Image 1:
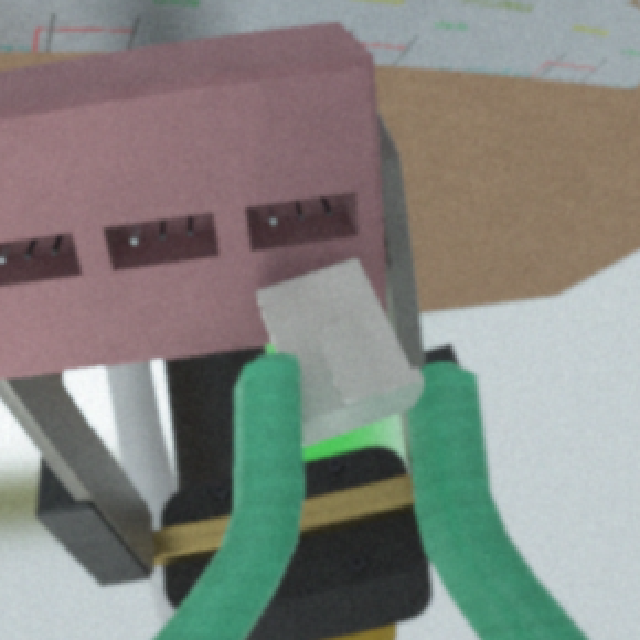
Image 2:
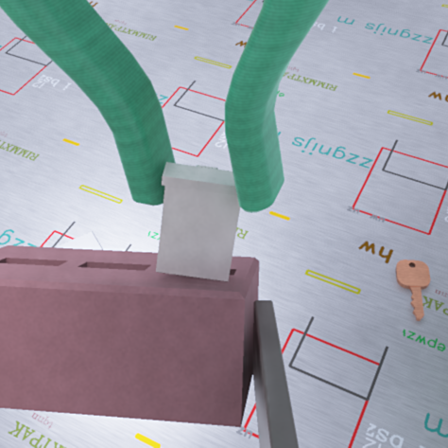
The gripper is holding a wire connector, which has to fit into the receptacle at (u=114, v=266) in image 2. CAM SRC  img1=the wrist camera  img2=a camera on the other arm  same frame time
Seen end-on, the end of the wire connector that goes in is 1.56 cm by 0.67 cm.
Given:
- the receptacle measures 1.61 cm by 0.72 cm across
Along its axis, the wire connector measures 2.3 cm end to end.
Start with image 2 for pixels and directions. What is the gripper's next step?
Tilt the wire connector's back end 4° left and 22° to the far side, pivoting on its leading end. Twist it 7° clockwise, as seen from its back end. Move the wire connector 17.7 mm left and 14.1 mm to the far side. Then guide it straight in.
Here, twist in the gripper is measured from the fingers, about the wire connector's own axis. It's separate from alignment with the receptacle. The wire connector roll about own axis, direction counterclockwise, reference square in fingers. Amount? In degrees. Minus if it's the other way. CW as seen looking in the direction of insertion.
+20
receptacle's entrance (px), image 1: x=161, y=242
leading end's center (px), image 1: x=308, y=287
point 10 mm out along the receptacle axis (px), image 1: x=159, y=276
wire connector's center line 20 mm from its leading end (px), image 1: x=355, y=396
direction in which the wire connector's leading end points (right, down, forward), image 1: [-0.30, -0.68, 0.67]
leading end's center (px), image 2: x=192, y=269
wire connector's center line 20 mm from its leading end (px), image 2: x=204, y=187
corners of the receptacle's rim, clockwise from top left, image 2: x=76, y=267, x=86, y=261, x=151, y=264, x=144, y=270
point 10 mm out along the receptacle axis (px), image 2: x=115, y=224
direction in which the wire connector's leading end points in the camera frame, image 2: [-0.13, 0.89, 0.43]
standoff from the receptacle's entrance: 2.0 mm
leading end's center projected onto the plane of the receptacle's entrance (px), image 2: x=192, y=278
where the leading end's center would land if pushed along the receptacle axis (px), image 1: x=306, y=280
